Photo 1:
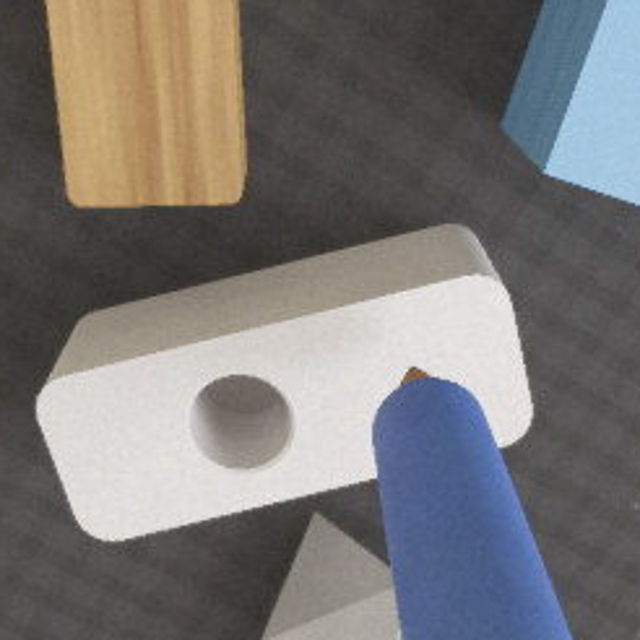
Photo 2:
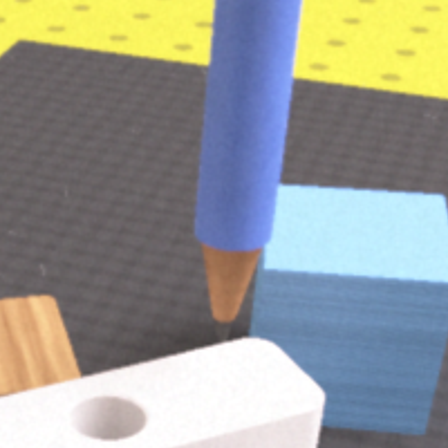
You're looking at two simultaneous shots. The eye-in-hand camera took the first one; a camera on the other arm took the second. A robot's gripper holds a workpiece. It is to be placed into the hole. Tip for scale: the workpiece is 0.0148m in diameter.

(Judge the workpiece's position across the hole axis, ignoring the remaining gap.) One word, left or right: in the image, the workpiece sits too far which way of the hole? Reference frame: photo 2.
right
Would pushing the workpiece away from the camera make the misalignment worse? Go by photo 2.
Yes
